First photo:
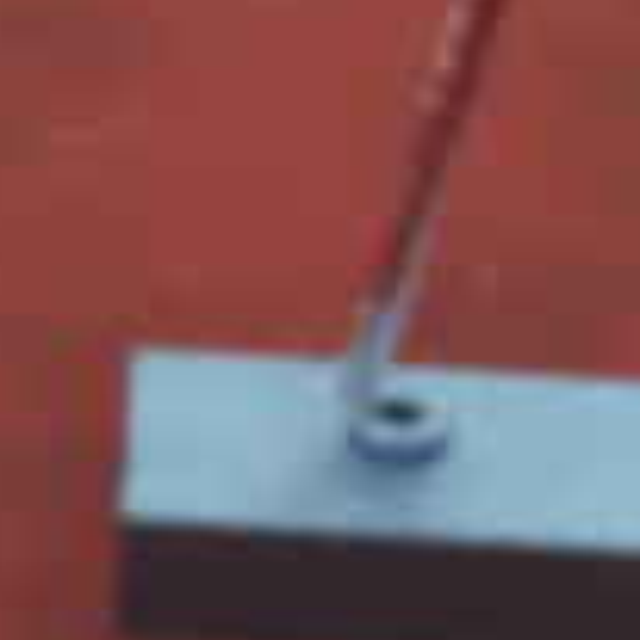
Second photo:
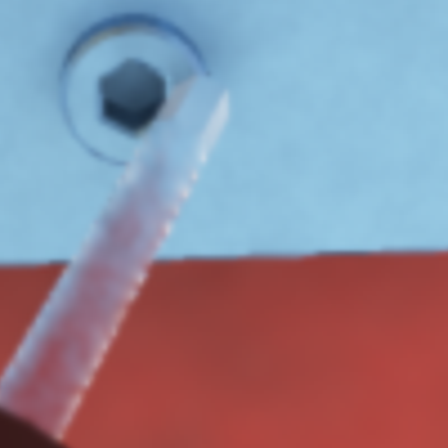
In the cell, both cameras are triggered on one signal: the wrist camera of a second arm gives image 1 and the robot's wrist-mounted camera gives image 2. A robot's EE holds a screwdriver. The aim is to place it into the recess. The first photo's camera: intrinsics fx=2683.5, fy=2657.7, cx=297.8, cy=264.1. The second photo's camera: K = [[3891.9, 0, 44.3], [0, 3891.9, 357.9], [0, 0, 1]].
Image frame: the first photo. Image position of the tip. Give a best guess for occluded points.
(353, 402)

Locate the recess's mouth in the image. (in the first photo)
(400, 410)

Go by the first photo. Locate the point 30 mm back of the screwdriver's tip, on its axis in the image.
(463, 59)

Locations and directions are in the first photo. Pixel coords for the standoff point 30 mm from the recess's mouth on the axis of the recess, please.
(446, 53)

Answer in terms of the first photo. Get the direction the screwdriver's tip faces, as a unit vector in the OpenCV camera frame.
[-0.24, 0.82, 0.52]

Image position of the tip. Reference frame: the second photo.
(201, 101)

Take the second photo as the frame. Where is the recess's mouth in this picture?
(134, 98)

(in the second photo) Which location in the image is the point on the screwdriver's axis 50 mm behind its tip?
(33, 402)

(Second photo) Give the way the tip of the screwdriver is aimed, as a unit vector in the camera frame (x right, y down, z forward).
[0.18, -0.31, 0.93]

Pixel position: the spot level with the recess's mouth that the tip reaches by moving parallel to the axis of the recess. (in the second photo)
(201, 99)

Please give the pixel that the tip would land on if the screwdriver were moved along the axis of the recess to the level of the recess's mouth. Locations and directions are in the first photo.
(352, 406)

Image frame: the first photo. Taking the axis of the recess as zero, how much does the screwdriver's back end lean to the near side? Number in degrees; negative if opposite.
1

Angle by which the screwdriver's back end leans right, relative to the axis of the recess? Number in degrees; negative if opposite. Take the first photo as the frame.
9

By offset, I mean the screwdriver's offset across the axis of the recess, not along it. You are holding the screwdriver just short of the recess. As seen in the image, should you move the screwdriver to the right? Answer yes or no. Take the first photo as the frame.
Yes

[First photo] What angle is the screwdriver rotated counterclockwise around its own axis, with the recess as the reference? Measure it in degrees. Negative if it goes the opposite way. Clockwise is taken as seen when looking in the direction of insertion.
0

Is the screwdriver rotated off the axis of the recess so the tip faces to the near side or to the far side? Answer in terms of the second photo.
Far side
